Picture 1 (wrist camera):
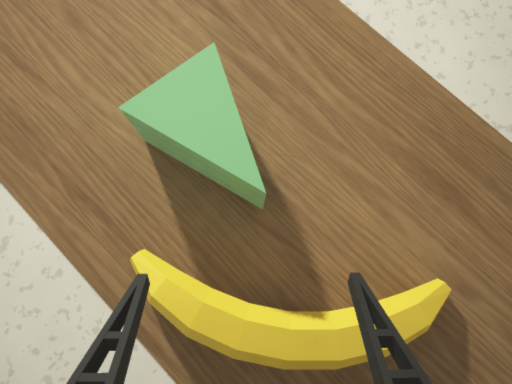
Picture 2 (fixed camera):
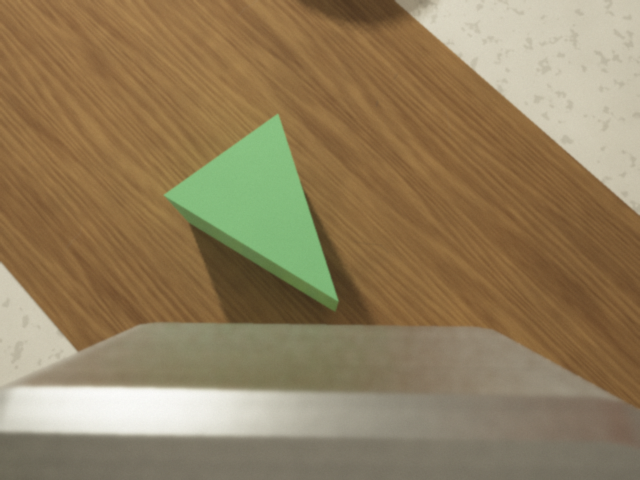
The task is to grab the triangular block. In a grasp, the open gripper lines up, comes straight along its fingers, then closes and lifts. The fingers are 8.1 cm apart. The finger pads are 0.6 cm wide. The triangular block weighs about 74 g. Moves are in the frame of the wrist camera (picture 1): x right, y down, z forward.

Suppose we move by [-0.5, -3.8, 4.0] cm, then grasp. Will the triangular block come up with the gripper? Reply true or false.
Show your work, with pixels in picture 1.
Open fingertips: [163, 186] and [318, 186]
Their height above the table: 1.2 cm
Way in: clear.
The fingers overlap it by 1.4 cm from their tips.
Width at the pads: 1.9 cm
Once gripped, the pads press on it about 20° from head-on.
Weight: about 74 g
Center of mass: [204, 129]
The pads can hold that.
Answer: true
